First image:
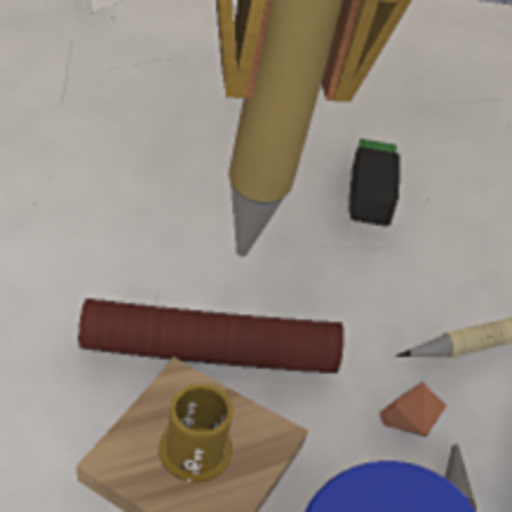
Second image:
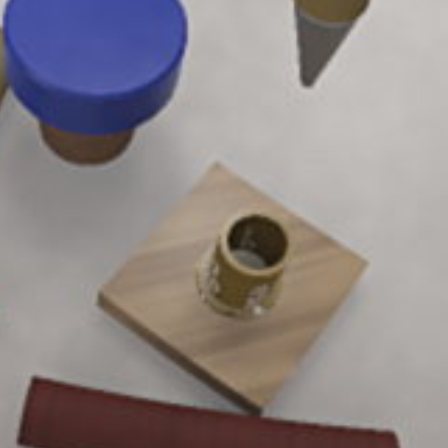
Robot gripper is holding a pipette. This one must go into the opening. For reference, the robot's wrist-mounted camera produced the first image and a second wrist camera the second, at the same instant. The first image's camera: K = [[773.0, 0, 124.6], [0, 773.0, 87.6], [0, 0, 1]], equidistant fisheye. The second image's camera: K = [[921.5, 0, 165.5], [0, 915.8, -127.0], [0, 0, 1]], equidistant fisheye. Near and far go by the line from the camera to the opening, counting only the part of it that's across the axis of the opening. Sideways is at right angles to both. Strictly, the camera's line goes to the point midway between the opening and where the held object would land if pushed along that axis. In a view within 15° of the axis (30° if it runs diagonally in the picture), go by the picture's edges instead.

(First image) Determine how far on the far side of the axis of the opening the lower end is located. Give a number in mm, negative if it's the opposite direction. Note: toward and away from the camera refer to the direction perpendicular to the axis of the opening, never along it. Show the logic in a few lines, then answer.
The first image: lower end at [241, 252], opening at [201, 409]
The second image: lower end at [307, 82], opening at [257, 241]
Let g be the gap along the axis, d the offset away from the first image's camera, and s the offset to the right in the first image
s ≈ 3.5 mm
In the first image it looks 29.7 mm out along the axis: 0.53 g + 0.85 d - 0.01 s = 29.7
In the second image it looks 25.5 mm out along the axis: 0.45 g - 0.87 d - 0.22 s = 25.5
Solving: g = 57.1 mm, d = -0.6 mm
So: -0.6
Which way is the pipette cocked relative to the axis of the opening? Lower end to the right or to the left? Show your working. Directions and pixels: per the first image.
Lower end at [241, 252]
50 mm back along its center line: [295, 30]
If it were straight, that would be at [272, 16]
The difference has a component of 23.4 px to the right
At about 6.85 px/mm, that's 23.4 / 6.85 = 3.4 mm
Its upper end leans asin(3.4 / 50) = 4° that way, so its lower end points to the left
So: left
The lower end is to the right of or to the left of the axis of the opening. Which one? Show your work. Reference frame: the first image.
Lower end at [241, 252], opening at [201, 409]
Gap along the axis ≈ 57.6 mm
Pushed straight in, it lands at [215, 413]
Its miss has a component of 14.5 px to the right
Scale that way ≈ 4.15 px/mm
Offset = 14.5 / 4.15 = 3.5 mm
So: right
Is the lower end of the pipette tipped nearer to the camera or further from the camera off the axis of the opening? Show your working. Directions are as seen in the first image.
Lower end at [241, 252]
50 mm back along its center line: [295, 30]
If it were straight, that would be at [272, 16]
The difference has a component of 9.9 px nearer to the camera
At about 3.38 px/mm, that's 9.9 / 3.38 = 2.9 mm
Its upper end leans asin(2.9 / 50) = 3° that way, so its lower end points further from the camera
So: further
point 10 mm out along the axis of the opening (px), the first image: [204, 387]
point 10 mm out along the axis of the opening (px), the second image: [267, 221]
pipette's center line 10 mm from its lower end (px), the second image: [318, 41]
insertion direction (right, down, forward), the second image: [-0.11, 0.73, 0.68]
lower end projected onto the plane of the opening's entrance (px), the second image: [241, 236]
